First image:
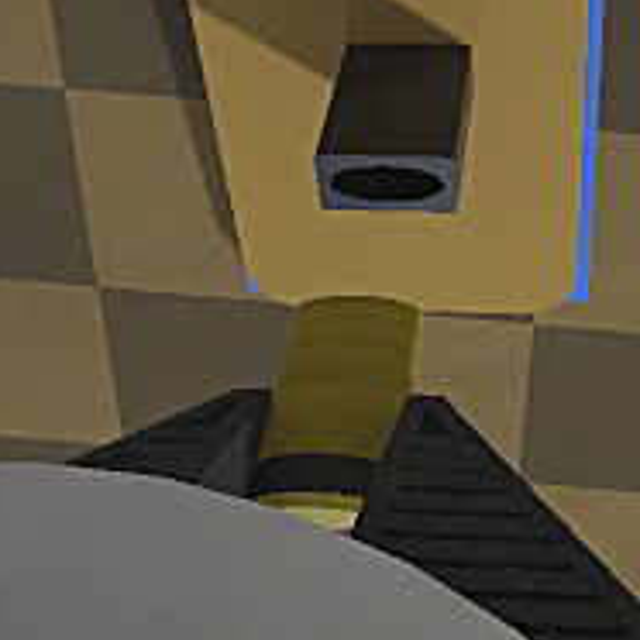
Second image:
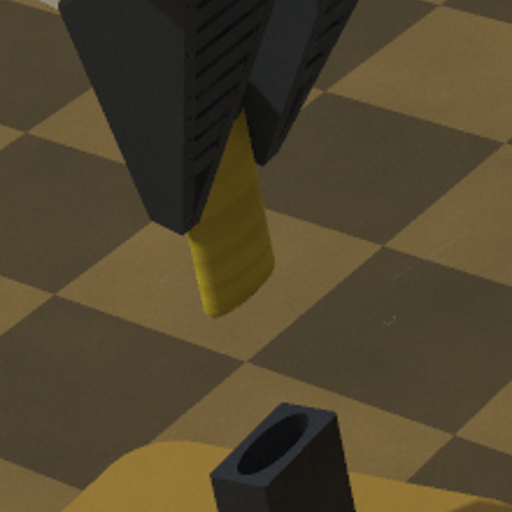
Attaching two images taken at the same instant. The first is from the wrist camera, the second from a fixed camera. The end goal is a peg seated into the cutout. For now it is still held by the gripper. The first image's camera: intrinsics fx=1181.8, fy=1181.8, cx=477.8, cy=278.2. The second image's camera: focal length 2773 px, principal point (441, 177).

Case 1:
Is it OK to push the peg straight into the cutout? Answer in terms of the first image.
Yes. It's lined up and straight, so slide it straight in.
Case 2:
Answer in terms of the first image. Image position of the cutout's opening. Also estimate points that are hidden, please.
(386, 184)
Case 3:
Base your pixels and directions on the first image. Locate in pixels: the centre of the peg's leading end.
(361, 306)
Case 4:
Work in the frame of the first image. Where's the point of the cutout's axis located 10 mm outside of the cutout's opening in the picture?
(376, 231)
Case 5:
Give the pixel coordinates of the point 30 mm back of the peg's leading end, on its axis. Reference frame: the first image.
(319, 505)
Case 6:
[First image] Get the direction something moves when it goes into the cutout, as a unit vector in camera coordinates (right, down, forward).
[0.07, -0.67, 0.74]
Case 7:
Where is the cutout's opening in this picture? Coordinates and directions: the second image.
(273, 443)
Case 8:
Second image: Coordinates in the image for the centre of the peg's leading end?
(241, 293)
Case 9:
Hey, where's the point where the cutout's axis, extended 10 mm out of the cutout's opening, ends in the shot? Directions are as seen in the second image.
(260, 383)
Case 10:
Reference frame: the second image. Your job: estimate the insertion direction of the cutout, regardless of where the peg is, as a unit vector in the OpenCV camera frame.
[0.15, 0.88, 0.46]
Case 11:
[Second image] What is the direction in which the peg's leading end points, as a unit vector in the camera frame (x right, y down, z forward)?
[0.15, 0.88, 0.46]
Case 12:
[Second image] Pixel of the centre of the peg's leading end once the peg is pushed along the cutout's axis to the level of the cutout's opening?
(273, 443)
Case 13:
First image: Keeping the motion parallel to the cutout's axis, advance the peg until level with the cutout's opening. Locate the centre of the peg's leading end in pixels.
(386, 184)
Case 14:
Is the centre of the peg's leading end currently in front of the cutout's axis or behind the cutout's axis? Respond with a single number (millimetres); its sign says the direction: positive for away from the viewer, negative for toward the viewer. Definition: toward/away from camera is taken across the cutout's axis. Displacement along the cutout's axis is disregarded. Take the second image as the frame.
0
